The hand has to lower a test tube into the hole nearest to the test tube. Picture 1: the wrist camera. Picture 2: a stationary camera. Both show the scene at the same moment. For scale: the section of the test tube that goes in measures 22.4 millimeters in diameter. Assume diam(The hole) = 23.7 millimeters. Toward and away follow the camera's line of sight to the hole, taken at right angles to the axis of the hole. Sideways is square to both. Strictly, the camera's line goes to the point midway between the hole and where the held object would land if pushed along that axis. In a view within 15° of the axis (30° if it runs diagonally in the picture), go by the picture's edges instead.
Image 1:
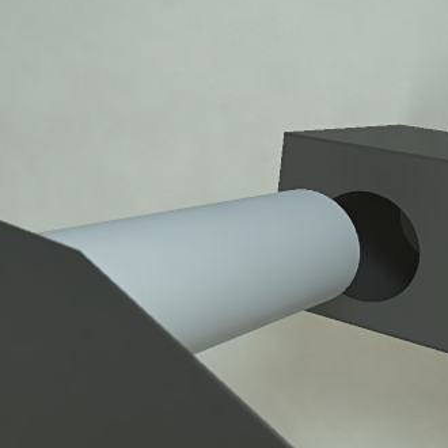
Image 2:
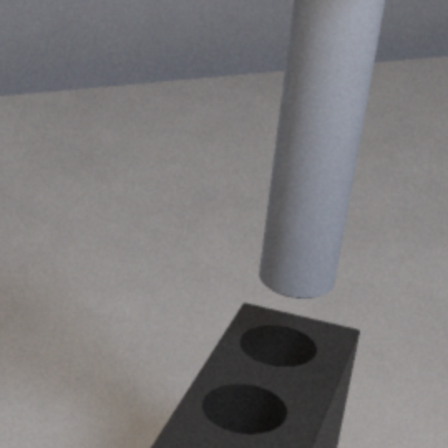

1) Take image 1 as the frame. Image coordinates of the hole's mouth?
[363, 246]

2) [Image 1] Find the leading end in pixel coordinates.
[306, 245]

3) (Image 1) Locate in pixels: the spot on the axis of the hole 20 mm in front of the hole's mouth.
[325, 258]

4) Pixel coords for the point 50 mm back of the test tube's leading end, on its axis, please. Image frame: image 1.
[174, 282]

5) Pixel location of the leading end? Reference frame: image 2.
[296, 281]

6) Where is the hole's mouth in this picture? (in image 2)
[278, 345]

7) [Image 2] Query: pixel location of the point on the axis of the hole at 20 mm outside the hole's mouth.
[286, 287]

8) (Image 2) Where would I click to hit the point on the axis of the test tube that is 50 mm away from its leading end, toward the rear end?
[321, 115]

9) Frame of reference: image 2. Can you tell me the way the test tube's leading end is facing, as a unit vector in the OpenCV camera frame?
[-0.10, 0.81, 0.58]

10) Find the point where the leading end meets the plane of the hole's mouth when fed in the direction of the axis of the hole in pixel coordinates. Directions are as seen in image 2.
[287, 340]

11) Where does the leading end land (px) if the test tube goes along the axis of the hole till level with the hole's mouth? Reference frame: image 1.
[346, 233]

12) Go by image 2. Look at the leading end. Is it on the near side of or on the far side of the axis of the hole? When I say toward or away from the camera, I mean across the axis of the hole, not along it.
far side

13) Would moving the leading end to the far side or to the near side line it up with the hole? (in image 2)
near side

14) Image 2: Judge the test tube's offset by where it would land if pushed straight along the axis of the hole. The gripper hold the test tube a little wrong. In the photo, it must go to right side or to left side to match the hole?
Left side

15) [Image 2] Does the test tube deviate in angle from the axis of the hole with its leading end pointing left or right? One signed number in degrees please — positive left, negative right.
0
